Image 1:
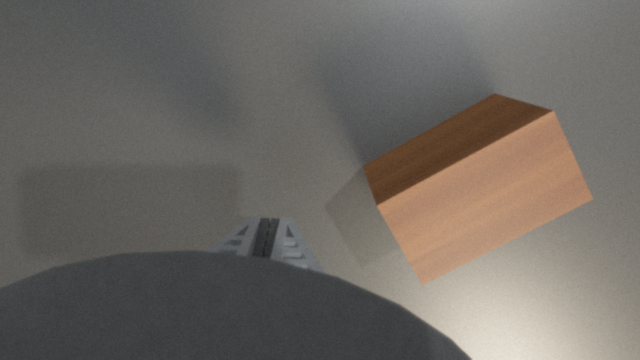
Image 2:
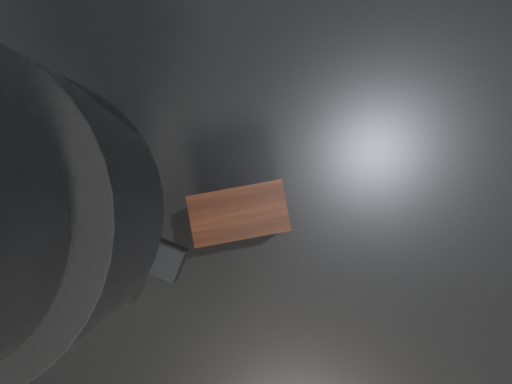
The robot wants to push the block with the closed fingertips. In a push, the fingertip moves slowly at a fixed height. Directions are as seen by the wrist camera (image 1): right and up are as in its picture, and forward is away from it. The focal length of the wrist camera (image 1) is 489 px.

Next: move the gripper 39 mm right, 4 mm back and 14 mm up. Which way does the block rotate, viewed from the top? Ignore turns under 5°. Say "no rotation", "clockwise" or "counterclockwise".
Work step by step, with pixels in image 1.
The push goes from (270, 233) to (428, 179).
In image 1, it goes mostly right.
The center of mass is at (461, 180). Projected to the push's height, it's at (474, 192).
The push's line passes above the center of mass.
Pushing right, above the center of mass, turns it clockwise.
Answer: clockwise
